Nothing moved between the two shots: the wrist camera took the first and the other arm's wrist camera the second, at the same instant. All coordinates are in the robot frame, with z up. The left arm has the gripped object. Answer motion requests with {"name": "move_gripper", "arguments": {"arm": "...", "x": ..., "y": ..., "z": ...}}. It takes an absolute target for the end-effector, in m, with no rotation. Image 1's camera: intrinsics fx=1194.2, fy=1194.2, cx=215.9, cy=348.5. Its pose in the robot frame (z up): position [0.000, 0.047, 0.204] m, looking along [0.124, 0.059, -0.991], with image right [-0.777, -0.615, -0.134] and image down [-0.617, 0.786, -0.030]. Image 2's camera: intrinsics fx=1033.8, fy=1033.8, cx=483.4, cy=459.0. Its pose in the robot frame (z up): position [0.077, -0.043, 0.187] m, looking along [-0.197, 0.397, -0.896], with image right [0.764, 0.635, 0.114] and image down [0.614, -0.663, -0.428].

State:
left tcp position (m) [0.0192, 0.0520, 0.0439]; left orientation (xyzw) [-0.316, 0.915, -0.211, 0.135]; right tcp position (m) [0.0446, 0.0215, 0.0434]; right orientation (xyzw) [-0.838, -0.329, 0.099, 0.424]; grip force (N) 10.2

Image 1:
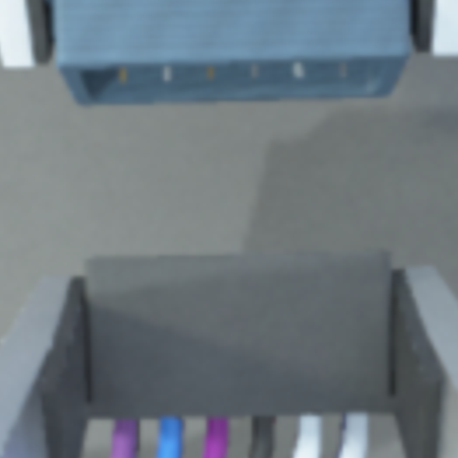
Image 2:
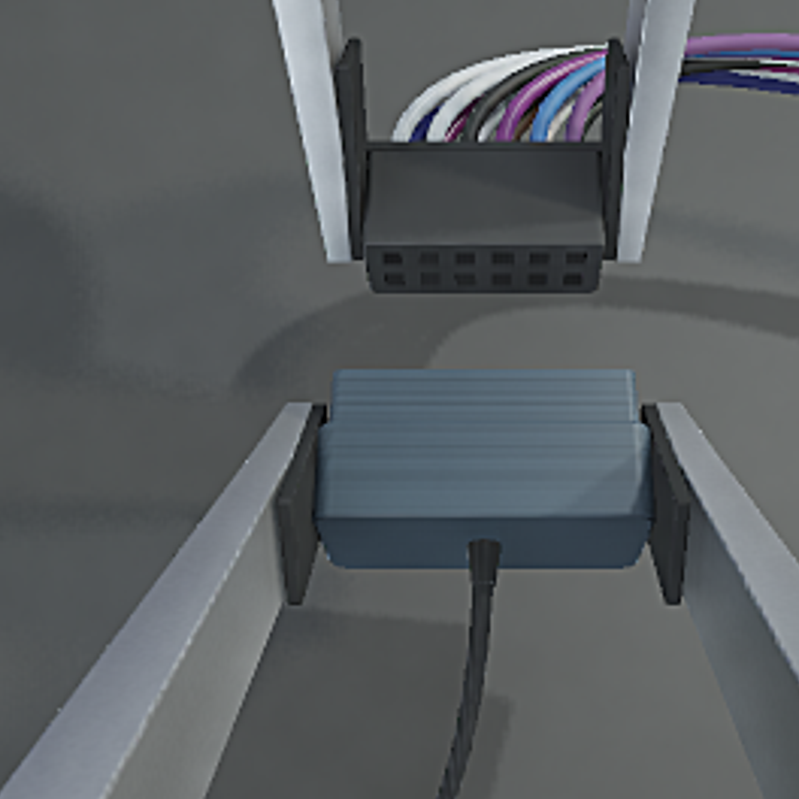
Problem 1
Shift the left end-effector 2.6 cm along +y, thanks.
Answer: {"name": "move_gripper", "arguments": {"arm": "left", "x": 0.0192, "y": 0.0780, "z": 0.0439}}
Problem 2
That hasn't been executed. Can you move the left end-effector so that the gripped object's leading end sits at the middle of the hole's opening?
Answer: {"name": "move_gripper", "arguments": {"arm": "left", "x": 0.0346, "y": 0.0335, "z": 0.0433}}
